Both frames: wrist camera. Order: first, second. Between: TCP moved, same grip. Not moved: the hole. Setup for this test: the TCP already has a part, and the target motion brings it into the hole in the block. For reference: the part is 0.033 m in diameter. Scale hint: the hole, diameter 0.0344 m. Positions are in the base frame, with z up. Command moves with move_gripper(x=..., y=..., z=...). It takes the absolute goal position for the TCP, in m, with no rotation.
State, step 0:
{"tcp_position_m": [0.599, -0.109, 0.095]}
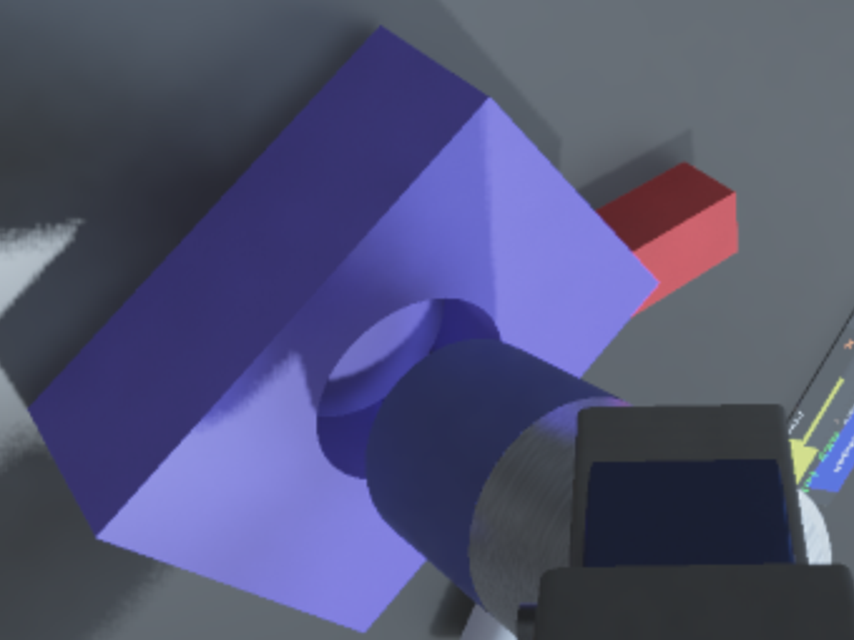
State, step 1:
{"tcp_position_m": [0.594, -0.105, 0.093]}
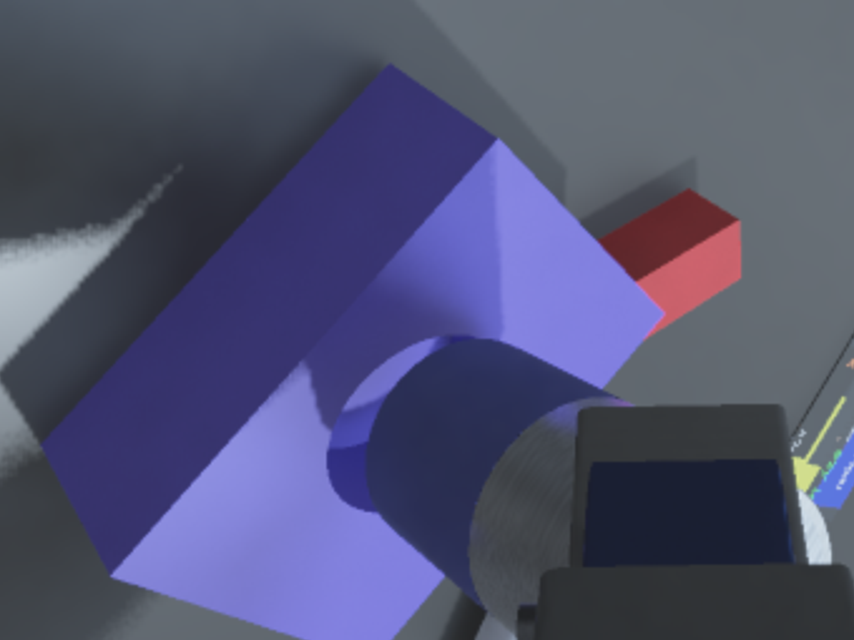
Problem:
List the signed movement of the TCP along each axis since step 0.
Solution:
[-0.005, 0.004, -0.002]
